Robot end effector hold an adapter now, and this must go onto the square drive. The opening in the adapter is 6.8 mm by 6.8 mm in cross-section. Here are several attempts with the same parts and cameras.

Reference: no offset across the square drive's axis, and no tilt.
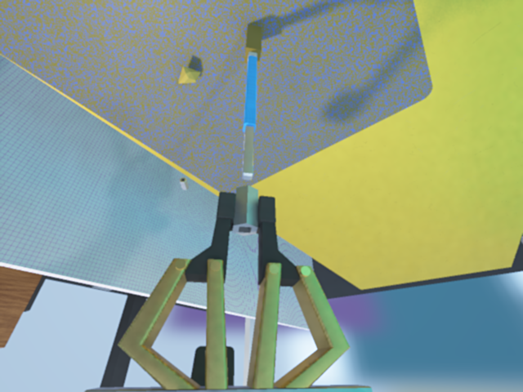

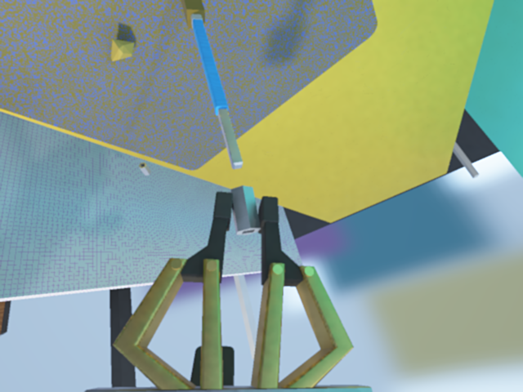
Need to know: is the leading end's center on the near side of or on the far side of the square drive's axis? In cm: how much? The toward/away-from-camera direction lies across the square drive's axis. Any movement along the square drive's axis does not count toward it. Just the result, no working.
0.1 cm to the near side
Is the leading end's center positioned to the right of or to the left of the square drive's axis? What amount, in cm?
0.2 cm left
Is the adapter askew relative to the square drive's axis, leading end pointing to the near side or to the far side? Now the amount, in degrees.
3° to the near side
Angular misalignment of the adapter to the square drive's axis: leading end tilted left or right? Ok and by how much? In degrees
5° right
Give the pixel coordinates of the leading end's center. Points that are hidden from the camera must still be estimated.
[241, 190]
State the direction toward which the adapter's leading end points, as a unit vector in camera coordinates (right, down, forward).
[-0.19, -0.92, 0.35]

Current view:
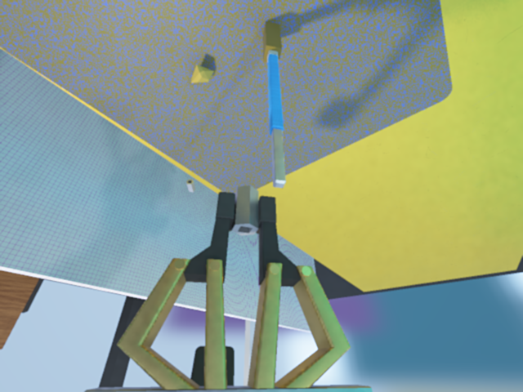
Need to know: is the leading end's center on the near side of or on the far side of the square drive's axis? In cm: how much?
0.6 cm to the far side
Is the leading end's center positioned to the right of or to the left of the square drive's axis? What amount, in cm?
1.9 cm left
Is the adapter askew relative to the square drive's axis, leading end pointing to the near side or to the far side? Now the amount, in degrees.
0°
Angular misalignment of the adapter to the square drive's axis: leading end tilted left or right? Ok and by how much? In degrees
0°
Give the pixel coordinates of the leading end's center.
[246, 192]
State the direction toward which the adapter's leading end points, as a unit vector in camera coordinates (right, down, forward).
[0.00, -0.82, 0.58]

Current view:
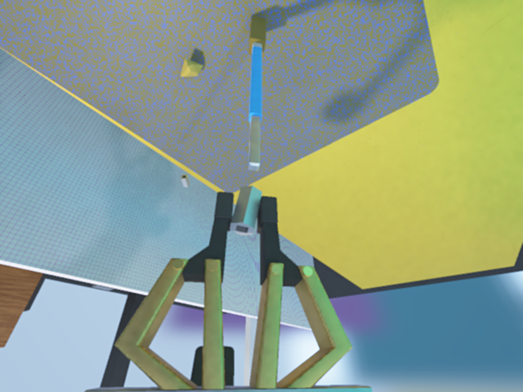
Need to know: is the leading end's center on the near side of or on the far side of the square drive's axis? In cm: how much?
0.8 cm to the far side
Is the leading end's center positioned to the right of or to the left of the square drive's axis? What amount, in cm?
0.2 cm left
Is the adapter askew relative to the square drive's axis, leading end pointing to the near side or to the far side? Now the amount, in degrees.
1° to the far side
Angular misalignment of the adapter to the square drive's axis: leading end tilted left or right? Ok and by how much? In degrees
9° right
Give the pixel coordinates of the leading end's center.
[250, 192]
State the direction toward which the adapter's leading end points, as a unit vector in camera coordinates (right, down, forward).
[0.16, -0.79, 0.59]

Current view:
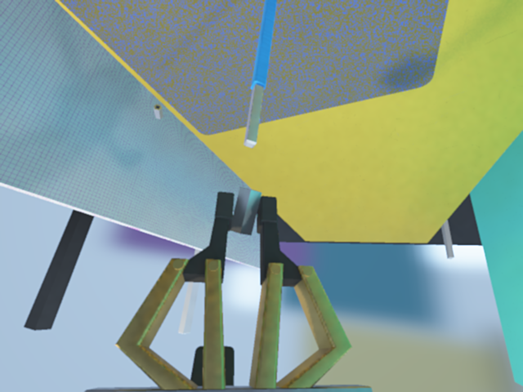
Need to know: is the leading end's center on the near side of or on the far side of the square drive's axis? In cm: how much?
0.4 cm to the far side
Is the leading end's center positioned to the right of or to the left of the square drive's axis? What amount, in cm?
0.4 cm right
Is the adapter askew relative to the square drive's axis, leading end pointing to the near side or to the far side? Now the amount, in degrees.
19° to the near side
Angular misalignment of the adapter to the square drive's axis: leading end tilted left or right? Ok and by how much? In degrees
6° right
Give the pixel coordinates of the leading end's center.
[250, 190]
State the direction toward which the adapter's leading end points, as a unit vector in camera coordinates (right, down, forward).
[0.24, -0.97, 0.06]

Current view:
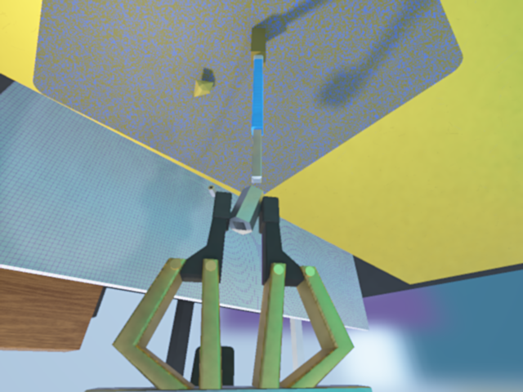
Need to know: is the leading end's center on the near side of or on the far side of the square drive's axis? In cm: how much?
0.1 cm to the near side
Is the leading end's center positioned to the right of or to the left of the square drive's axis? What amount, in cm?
0.1 cm left
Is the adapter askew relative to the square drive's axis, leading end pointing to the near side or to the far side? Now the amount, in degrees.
9° to the far side
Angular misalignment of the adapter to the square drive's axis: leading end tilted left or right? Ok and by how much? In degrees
17° right
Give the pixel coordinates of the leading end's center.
[254, 194]
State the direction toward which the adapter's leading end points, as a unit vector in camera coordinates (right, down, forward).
[0.28, -0.68, 0.68]

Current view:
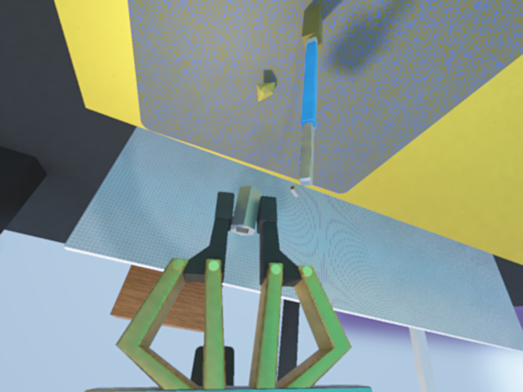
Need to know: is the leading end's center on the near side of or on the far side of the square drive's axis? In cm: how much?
1.3 cm to the far side
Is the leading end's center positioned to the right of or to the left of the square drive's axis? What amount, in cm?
3.1 cm left
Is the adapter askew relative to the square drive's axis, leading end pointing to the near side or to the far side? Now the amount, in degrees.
0°
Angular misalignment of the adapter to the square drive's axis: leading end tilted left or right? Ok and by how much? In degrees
0°
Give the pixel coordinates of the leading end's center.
[249, 192]
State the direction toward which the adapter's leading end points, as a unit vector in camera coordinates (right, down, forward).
[0.14, -0.83, 0.54]

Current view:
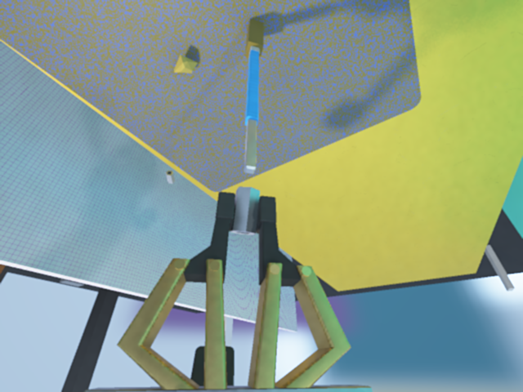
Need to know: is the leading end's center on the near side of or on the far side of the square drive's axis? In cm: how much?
0.2 cm to the far side
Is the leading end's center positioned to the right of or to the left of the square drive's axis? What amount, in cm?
0.1 cm left
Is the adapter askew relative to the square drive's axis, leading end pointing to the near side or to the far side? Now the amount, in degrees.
19° to the near side
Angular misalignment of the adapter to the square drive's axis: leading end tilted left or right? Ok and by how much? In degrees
4° right
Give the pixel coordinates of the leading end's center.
[248, 190]
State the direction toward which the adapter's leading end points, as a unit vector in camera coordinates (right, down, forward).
[0.09, -0.95, 0.28]
